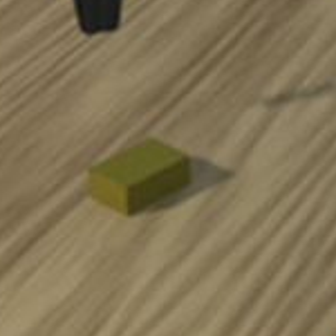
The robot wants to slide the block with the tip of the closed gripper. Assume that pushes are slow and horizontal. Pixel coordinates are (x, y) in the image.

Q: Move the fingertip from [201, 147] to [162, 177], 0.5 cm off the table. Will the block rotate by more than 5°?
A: Yes
